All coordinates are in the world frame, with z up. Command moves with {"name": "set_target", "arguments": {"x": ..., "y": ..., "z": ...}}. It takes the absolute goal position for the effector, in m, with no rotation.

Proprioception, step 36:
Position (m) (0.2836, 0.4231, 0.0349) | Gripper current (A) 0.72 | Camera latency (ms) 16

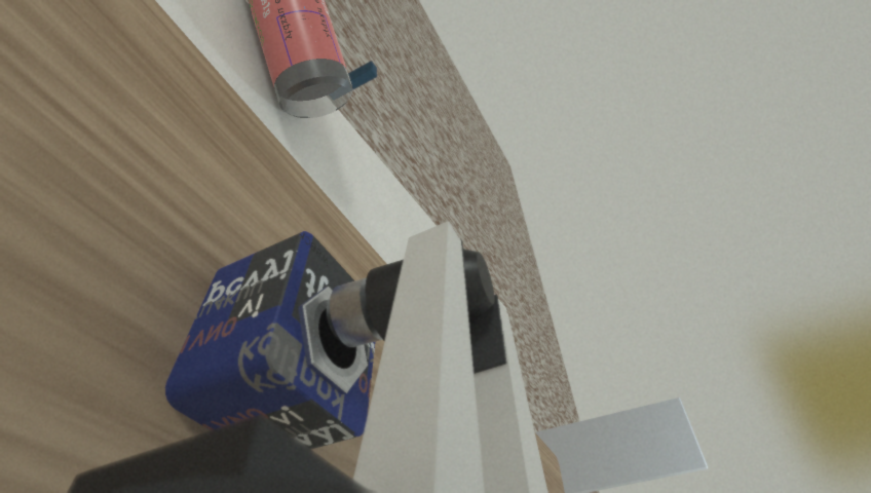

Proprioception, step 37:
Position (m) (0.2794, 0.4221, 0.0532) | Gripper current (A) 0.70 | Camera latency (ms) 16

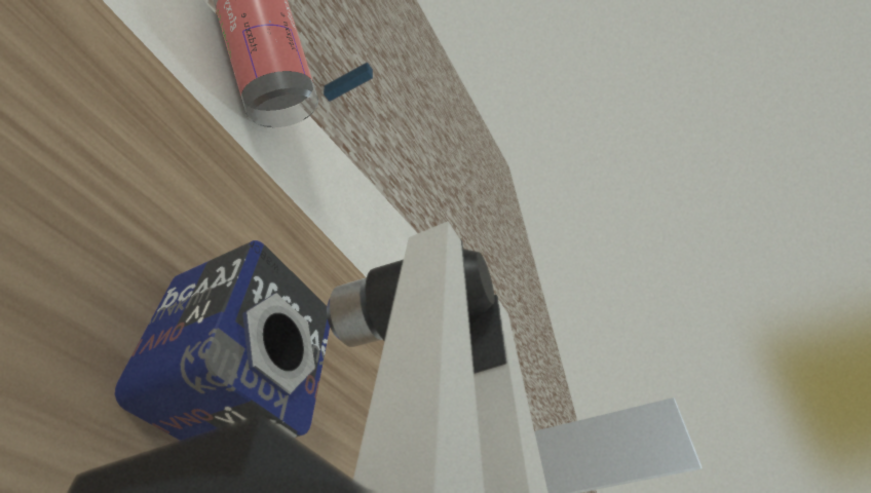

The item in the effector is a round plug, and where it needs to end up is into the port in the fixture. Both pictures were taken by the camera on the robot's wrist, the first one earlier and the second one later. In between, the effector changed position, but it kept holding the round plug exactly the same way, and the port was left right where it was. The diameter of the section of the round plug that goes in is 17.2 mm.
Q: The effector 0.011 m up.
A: {"name": "set_target", "arguments": {"x": 0.2794, "y": 0.4221, "z": 0.0642}}

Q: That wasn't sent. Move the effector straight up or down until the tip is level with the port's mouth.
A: {"name": "set_target", "arguments": {"x": 0.2794, "y": 0.4221, "z": 0.0333}}

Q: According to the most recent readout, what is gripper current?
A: 0.70 A
